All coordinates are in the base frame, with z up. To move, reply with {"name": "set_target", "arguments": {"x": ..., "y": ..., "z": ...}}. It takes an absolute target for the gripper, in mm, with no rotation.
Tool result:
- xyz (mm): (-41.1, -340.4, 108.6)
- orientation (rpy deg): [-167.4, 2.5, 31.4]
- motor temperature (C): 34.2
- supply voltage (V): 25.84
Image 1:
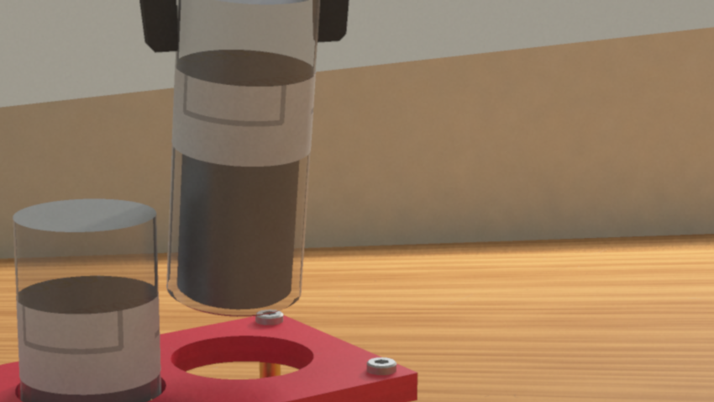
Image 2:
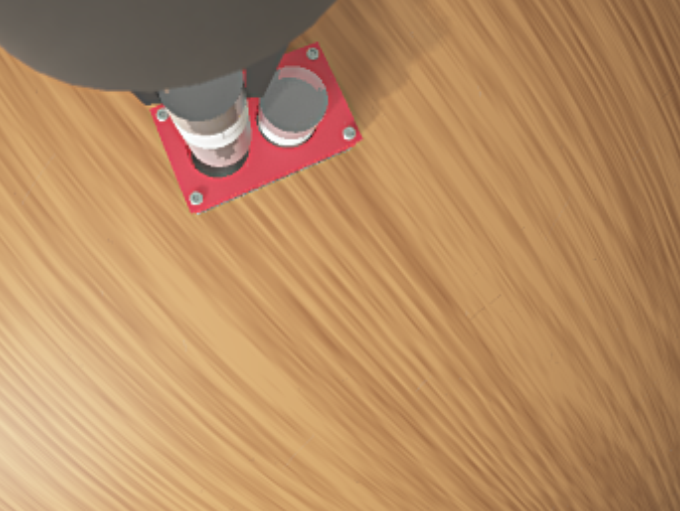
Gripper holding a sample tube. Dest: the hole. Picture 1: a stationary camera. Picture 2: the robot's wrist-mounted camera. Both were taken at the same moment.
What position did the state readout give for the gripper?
(-41.1, -340.4, 108.6)
